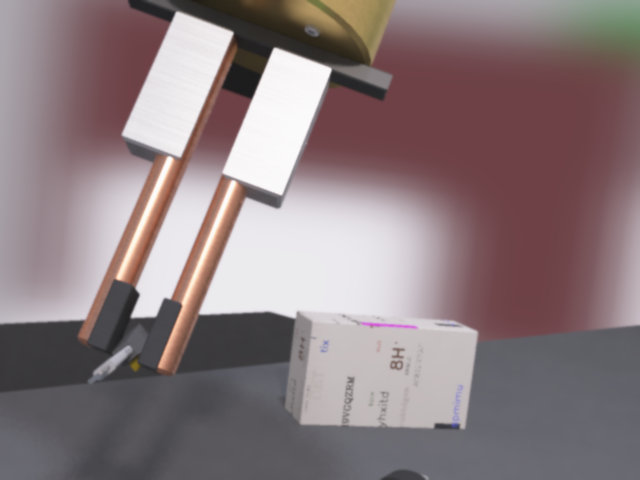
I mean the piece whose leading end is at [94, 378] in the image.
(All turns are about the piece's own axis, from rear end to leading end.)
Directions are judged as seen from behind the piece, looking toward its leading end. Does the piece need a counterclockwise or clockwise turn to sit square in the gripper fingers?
Clockwise
